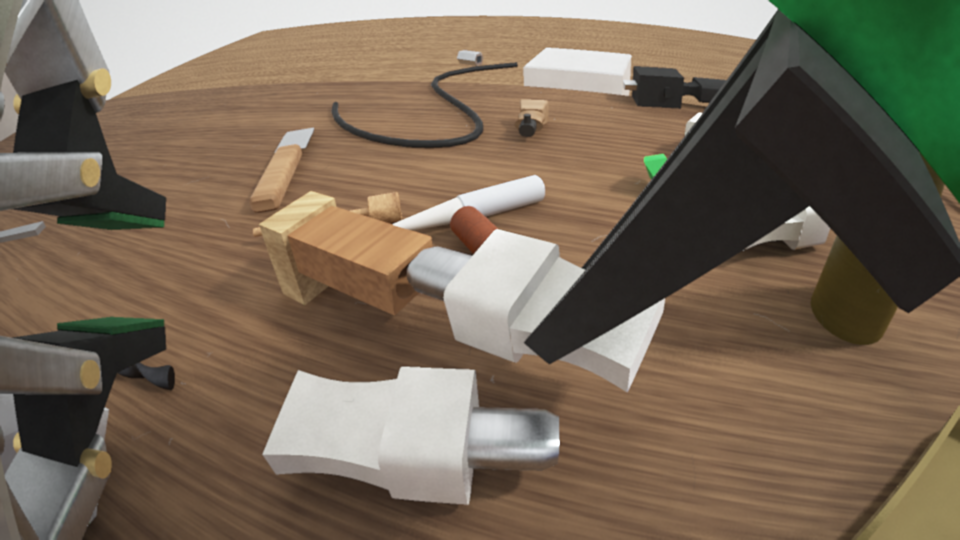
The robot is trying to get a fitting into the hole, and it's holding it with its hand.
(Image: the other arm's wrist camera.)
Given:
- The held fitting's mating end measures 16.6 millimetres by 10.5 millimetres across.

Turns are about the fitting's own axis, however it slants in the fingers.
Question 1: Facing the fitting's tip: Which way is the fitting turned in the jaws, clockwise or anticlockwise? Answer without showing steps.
Clockwise

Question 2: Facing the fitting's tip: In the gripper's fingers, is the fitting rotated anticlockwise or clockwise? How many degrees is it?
Clockwise, 7 degrees

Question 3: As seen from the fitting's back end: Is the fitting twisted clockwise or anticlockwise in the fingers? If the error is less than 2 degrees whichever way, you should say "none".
Anticlockwise
